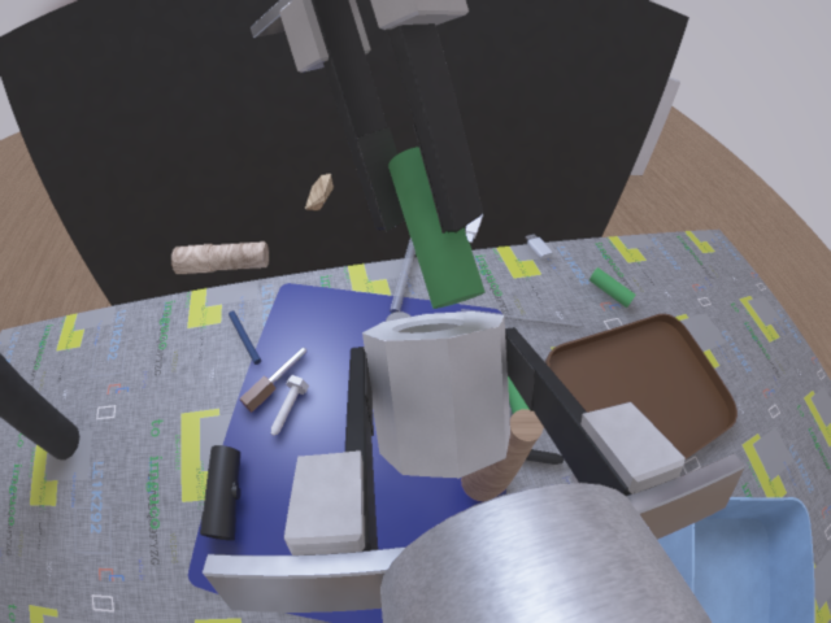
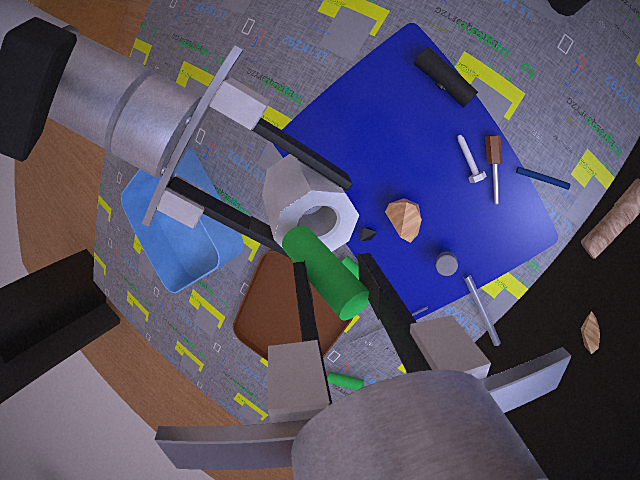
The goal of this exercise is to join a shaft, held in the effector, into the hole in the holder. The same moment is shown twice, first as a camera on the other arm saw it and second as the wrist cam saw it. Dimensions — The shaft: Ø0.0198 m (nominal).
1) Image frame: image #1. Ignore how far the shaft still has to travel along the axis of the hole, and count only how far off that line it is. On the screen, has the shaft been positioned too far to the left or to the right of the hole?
It has been positioned too far to the right.
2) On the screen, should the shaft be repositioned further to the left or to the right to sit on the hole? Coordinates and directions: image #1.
It should be repositioned further to the left.
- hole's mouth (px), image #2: [319, 223]
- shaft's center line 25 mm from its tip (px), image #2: [319, 265]
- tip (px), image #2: [296, 239]
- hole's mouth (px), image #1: [428, 325]
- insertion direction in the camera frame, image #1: [0.11, 0.98, 0.14]
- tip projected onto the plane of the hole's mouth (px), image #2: [292, 229]
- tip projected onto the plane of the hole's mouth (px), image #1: [461, 327]
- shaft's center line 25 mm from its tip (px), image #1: [438, 235]
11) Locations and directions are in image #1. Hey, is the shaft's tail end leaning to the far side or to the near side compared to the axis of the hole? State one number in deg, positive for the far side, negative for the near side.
+13
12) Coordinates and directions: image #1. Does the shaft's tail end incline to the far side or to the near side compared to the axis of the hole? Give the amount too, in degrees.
13 degrees to the far side
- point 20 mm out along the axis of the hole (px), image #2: [328, 244]
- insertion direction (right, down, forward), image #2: [-0.28, -0.64, 0.71]
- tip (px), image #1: [459, 300]
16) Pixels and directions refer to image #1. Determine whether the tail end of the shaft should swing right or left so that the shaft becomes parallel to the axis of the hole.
right
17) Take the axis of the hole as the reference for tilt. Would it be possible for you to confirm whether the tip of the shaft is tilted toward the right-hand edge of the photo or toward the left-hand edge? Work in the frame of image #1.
It is tilted toward the right-hand edge.
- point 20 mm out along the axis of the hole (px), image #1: [422, 274]
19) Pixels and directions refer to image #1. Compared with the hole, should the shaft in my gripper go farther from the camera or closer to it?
It should go farther from the camera.
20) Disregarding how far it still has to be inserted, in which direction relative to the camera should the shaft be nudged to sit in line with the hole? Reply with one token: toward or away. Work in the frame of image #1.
away
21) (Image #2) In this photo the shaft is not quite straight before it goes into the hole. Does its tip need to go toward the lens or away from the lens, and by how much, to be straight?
Away from the lens, 6°
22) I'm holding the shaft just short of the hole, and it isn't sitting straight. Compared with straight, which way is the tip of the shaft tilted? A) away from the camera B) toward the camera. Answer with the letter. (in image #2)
B
